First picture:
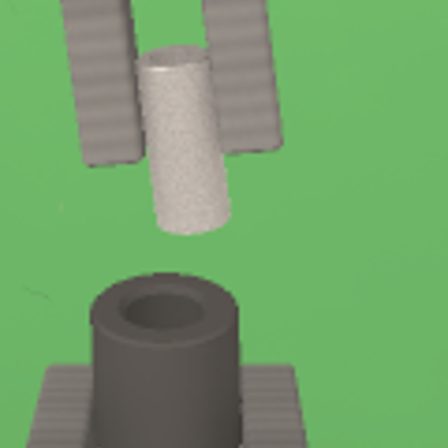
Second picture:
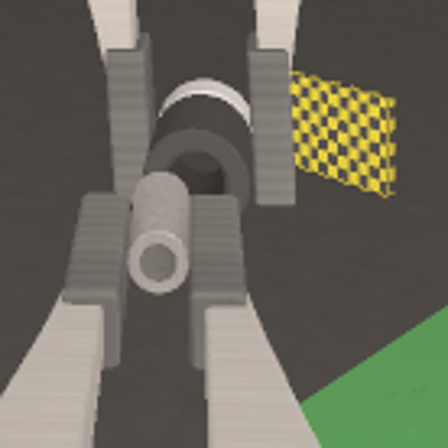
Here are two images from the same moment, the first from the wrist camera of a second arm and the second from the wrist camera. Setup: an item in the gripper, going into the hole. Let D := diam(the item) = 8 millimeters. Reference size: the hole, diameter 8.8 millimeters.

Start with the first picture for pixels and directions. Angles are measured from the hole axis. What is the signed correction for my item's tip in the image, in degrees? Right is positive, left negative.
-5°
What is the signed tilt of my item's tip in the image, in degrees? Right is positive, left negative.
5°
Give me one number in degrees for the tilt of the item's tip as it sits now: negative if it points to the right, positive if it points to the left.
-5°
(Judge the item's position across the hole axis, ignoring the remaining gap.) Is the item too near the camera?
Yes
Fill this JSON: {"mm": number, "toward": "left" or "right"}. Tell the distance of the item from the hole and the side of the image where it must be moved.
{"mm": 3.6, "toward": "left"}
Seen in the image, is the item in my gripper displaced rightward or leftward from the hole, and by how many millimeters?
Rightward, 3.6 mm
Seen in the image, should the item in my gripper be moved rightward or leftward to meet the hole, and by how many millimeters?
Leftward, 3.6 mm
